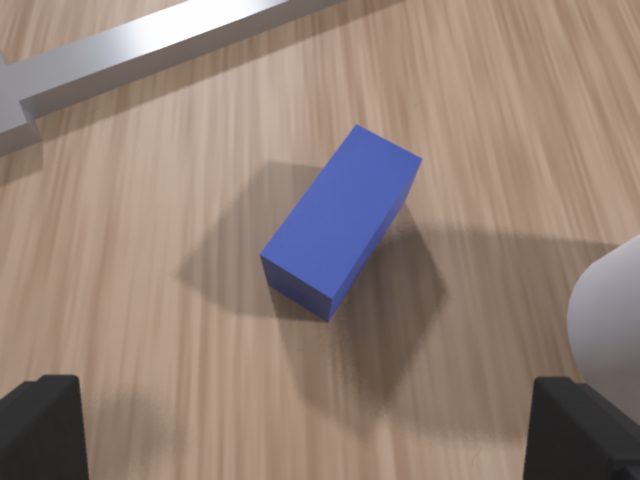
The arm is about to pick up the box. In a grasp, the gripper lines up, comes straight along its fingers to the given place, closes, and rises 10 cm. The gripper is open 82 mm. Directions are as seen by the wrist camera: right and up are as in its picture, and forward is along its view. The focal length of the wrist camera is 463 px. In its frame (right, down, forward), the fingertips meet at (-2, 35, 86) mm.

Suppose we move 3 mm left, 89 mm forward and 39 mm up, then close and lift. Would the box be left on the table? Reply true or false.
false

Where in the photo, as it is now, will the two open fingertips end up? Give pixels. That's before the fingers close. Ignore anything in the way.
(198, 230) and (415, 232)

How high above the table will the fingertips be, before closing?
24 mm
